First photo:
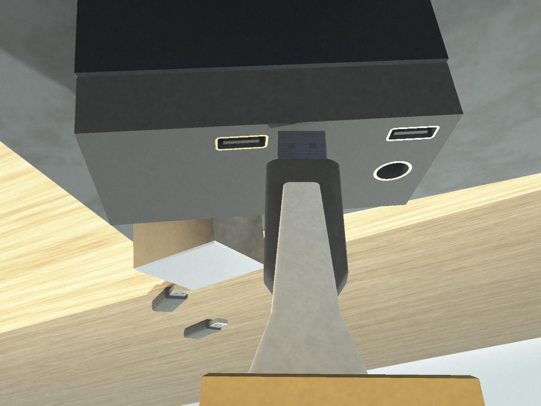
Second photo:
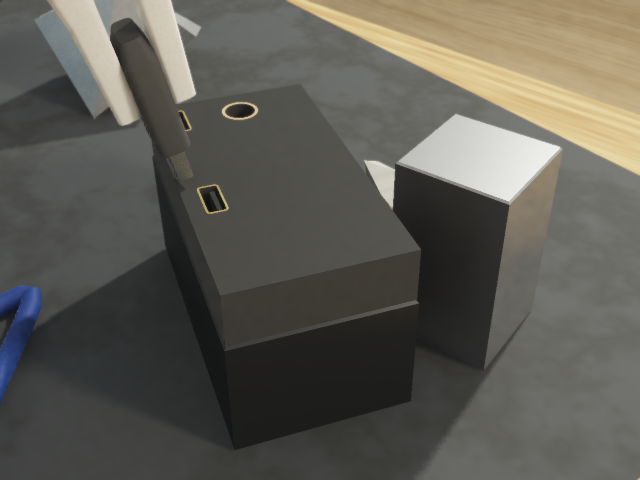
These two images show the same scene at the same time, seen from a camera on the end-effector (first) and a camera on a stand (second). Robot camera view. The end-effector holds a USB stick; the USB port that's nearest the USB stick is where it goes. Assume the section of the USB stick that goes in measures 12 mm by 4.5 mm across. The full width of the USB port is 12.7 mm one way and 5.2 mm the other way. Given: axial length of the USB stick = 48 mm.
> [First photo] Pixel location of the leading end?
[301, 136]
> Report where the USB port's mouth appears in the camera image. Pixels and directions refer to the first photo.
[241, 142]
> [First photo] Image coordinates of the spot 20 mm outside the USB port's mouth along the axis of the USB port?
[249, 210]
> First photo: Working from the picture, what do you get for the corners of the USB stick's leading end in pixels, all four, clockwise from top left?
[277, 130], [325, 130], [324, 142], [277, 142]
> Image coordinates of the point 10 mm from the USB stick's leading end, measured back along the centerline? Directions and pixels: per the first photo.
[302, 165]
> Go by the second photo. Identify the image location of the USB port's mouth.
[212, 198]
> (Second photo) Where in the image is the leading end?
[180, 167]
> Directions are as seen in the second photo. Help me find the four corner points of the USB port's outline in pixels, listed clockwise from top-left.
[198, 188], [216, 185], [227, 209], [208, 212]
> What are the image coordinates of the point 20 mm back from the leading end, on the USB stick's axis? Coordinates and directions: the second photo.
[159, 115]
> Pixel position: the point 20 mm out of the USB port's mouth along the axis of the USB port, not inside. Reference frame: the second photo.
[206, 137]
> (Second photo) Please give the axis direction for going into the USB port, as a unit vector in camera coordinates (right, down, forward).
[0.01, 0.80, 0.61]
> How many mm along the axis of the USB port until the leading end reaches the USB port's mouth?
2.8 mm
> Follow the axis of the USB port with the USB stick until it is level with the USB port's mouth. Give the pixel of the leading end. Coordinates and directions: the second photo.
[181, 175]
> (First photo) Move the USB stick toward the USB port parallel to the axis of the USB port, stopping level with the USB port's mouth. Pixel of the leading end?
[299, 127]
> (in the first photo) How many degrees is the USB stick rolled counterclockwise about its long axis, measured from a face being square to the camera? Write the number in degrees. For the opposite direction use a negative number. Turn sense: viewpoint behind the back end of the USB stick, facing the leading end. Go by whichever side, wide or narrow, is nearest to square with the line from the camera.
-3
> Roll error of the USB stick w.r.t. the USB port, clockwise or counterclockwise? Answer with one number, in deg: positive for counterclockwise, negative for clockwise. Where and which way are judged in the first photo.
4
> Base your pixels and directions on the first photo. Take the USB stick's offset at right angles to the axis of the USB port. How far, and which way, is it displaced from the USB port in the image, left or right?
15.5 mm right
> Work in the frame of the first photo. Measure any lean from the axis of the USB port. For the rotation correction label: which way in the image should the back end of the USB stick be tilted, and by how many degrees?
Right, 6°
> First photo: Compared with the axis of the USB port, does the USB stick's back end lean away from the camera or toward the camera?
toward
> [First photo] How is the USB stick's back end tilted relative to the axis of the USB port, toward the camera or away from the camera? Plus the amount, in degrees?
toward, 14°
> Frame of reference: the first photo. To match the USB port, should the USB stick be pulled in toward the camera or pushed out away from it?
Pushed out
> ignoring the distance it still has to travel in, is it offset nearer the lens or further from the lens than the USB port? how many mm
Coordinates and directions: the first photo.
nearer the lens, 3.4 mm
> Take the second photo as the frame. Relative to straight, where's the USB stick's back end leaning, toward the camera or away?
It's leaning toward the camera.
